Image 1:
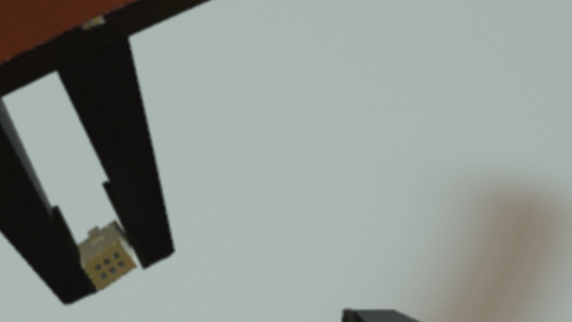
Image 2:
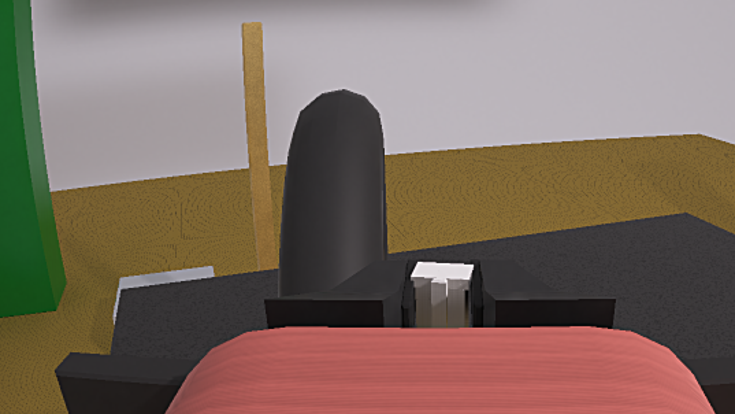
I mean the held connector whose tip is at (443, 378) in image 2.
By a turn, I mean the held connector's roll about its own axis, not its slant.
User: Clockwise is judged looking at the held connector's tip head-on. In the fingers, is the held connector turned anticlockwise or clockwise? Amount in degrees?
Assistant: 8° anticlockwise
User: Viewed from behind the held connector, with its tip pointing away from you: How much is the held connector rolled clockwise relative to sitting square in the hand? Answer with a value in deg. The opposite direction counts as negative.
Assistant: 8
